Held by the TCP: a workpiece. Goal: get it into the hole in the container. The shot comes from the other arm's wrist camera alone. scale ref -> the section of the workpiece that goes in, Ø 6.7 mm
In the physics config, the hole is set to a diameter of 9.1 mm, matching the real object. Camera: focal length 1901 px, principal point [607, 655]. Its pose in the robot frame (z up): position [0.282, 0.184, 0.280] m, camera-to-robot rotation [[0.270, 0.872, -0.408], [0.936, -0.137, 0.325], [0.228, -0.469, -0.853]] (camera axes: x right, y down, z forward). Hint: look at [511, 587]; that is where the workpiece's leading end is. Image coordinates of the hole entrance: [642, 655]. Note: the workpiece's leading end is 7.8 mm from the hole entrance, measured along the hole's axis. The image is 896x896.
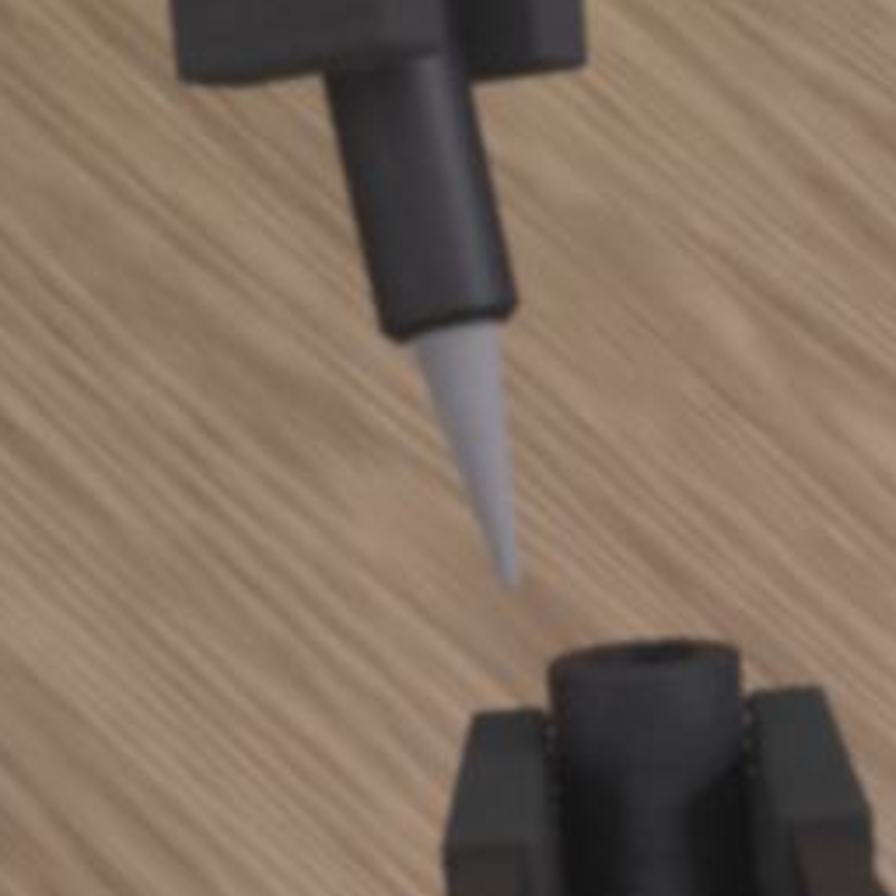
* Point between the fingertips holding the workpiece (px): [389, 76]
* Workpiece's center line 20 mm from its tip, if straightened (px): [486, 315]
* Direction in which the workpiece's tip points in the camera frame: [0.22, 0.97, 0.09]
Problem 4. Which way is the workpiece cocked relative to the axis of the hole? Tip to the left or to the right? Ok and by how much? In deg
8° right
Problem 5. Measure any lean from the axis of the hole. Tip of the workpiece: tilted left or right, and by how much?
Right by 8°
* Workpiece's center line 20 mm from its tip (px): [451, 322]
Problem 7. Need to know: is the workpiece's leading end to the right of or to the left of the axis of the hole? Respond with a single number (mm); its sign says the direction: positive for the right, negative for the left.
-9.6
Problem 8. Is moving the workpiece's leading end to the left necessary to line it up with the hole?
No
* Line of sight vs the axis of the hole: 79°
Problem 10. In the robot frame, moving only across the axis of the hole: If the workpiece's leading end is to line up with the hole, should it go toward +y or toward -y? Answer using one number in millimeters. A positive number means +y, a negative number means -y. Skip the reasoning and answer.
+12.4
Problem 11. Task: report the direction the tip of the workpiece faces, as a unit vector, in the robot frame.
[0.87, 0.10, -0.48]
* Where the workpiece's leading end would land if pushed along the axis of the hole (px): [521, 690]
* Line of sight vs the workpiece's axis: 88°
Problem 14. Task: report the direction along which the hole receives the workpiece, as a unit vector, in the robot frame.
[0.80, 0.00, -0.60]
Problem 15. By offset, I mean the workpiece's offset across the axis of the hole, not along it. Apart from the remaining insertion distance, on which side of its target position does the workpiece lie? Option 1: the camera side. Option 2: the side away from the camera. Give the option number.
1
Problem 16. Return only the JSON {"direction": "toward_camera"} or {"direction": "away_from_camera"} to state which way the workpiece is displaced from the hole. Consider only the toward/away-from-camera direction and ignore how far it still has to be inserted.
{"direction": "toward_camera"}
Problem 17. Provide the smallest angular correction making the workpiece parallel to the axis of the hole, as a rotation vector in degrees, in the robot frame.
[-3, 8, -5]
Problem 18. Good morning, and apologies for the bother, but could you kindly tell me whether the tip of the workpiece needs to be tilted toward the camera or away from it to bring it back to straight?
Away
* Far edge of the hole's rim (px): [640, 645]
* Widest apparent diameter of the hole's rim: 112 px
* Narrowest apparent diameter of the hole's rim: 21 px
